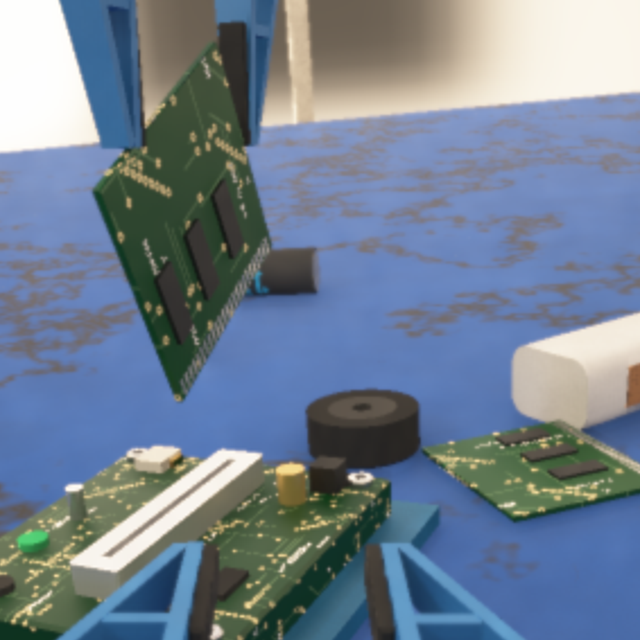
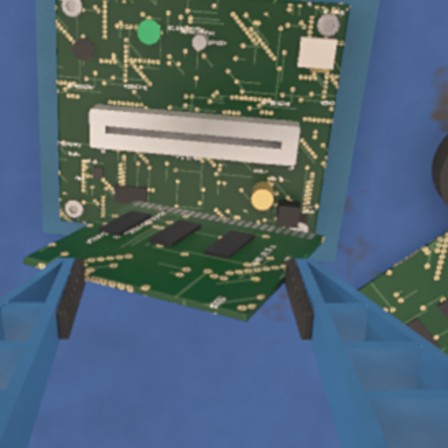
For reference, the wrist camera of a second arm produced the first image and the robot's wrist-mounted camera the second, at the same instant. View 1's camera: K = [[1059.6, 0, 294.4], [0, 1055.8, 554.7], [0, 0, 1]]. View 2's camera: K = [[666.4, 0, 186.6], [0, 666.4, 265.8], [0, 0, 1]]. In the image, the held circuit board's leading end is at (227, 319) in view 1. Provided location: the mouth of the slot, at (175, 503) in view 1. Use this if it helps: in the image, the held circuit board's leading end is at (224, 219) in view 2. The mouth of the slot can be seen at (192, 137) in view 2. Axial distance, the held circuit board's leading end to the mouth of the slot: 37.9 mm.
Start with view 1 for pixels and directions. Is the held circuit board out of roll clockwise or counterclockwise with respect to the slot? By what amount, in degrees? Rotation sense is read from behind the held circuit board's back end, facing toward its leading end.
3.3° counterclockwise

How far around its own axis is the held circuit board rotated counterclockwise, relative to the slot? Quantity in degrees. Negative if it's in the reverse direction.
3.3

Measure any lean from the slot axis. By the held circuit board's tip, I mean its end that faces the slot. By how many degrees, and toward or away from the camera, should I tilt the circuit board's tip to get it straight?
19.1 degrees, toward the camera.

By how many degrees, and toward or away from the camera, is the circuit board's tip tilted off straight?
19.1 degrees, away from the camera.

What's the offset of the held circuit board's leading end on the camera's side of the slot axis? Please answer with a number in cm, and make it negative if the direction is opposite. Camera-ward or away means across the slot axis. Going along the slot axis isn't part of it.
-0.5

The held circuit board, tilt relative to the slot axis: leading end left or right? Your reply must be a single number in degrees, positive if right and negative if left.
11.2

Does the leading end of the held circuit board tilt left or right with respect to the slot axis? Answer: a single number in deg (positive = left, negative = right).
-11.2
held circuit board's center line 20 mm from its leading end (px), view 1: (200, 235)
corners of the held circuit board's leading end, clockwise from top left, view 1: (265, 248), (271, 248), (184, 400), (177, 400)
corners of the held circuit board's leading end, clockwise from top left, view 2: (138, 200), (322, 234), (321, 241), (138, 206)
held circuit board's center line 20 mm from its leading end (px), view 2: (186, 245)
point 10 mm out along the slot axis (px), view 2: (188, 145)
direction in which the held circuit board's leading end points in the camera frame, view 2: [0.48, -0.35, 0.80]
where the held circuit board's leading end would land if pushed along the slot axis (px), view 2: (232, 175)
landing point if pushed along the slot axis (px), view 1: (245, 486)

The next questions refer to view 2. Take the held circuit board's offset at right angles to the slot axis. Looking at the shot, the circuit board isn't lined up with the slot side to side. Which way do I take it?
Left

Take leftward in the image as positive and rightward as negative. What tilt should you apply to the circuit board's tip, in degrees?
21.4°
